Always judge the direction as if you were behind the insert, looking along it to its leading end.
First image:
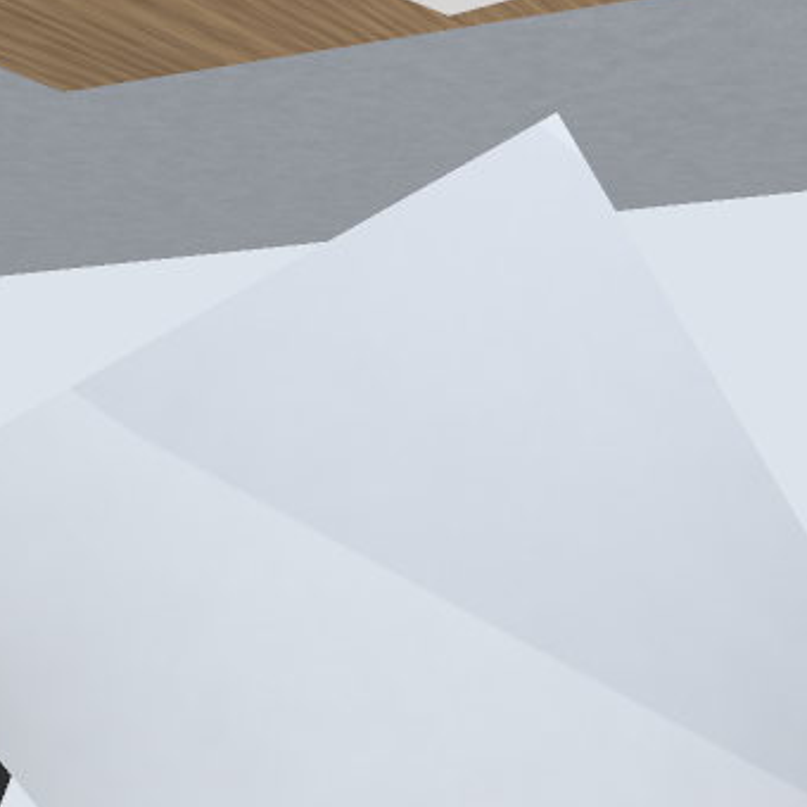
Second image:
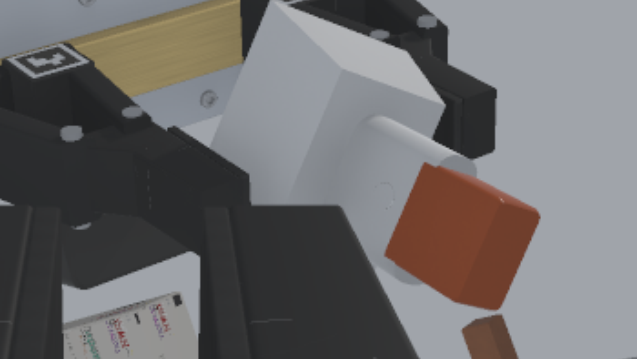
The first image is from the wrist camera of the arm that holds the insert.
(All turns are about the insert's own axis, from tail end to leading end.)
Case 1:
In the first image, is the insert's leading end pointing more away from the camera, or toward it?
away

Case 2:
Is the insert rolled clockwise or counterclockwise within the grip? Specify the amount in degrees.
counterclockwise, 31°

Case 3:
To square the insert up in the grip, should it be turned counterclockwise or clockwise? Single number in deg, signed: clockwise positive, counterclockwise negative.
31
